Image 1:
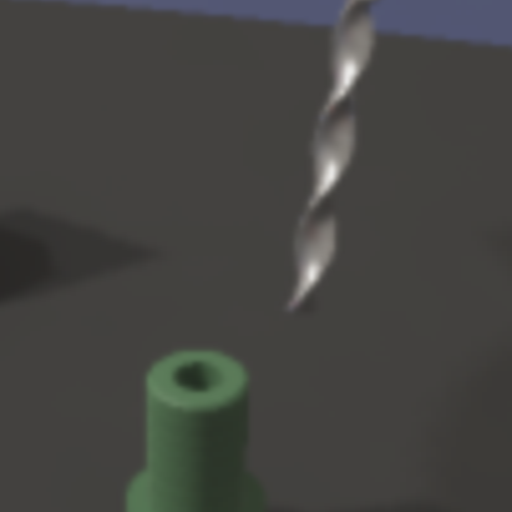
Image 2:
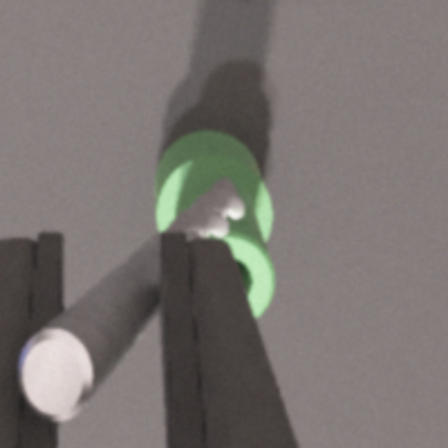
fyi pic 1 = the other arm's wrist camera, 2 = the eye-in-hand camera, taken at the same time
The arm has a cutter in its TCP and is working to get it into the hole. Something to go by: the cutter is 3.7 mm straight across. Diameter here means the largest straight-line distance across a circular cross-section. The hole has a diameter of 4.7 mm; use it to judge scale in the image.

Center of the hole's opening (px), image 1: (198, 376)
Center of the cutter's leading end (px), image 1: (302, 310)
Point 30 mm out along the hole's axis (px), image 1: (206, 83)
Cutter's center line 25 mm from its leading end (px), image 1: (351, 43)
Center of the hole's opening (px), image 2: (229, 281)
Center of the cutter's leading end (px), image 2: (230, 197)
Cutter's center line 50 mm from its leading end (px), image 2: (71, 357)
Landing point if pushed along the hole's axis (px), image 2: (224, 176)
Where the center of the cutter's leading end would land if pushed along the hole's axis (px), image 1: (300, 353)

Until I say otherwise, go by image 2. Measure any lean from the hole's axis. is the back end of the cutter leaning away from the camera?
no

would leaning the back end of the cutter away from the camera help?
yes

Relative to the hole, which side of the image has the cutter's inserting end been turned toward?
Right

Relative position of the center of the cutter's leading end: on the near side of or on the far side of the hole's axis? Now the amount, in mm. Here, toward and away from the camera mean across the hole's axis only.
Near side, 10.0 mm

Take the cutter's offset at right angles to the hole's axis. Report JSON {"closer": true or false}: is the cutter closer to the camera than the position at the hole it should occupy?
{"closer": true}

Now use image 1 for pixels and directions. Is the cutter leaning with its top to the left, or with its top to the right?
Top to the right

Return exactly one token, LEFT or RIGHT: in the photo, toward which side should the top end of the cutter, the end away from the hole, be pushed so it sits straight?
LEFT
